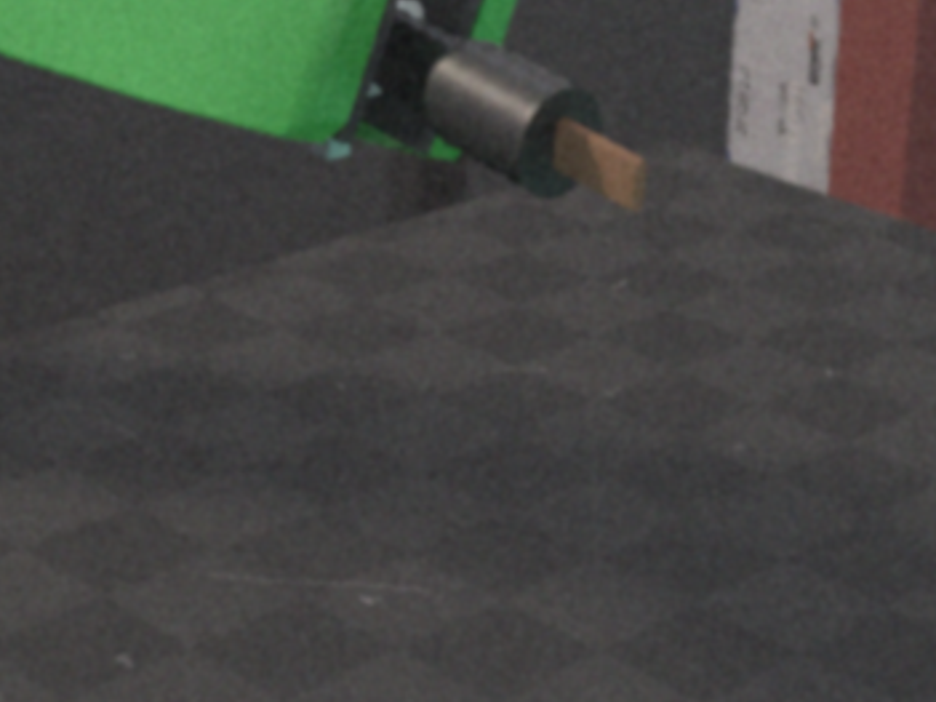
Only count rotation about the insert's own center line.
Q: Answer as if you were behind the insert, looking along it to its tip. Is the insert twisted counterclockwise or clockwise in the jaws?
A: Clockwise
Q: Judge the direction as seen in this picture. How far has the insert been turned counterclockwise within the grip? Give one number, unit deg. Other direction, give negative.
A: +18
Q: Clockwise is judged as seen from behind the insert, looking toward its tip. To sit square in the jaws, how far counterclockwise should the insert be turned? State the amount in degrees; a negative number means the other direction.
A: +18
